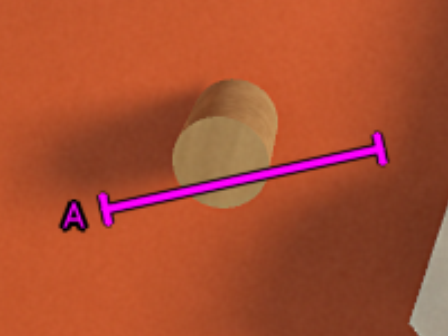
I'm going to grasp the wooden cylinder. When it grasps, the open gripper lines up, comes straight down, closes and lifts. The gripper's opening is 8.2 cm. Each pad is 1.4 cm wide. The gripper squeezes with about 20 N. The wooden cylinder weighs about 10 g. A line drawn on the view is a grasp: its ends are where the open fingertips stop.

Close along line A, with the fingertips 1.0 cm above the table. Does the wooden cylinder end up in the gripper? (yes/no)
yes
